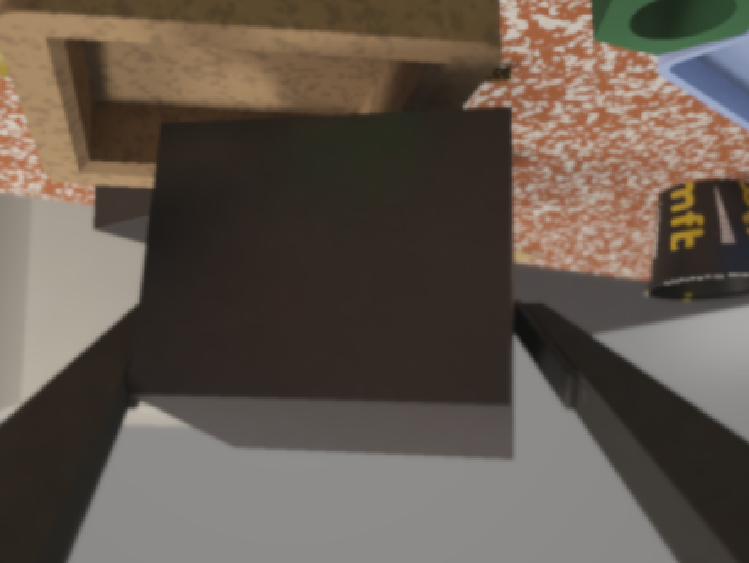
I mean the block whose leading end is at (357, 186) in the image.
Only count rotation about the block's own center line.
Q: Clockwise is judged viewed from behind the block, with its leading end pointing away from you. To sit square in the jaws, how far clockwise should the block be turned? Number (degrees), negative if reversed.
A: 13
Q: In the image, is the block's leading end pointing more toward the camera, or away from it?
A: away
